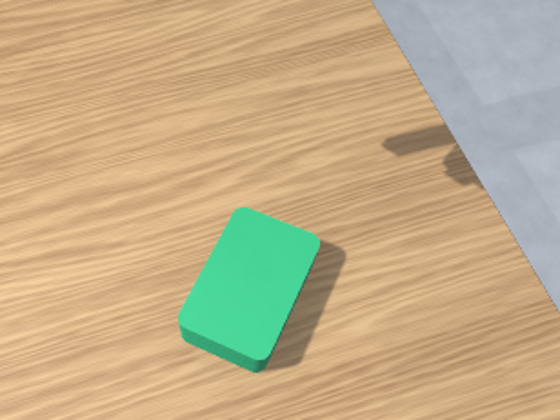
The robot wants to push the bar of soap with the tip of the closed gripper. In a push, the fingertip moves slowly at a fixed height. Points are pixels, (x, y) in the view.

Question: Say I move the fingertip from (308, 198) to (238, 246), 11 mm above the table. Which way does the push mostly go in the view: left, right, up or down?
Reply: left

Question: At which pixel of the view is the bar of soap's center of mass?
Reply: (249, 288)

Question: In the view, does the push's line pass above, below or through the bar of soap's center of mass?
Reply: Above it

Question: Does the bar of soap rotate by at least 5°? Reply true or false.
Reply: true
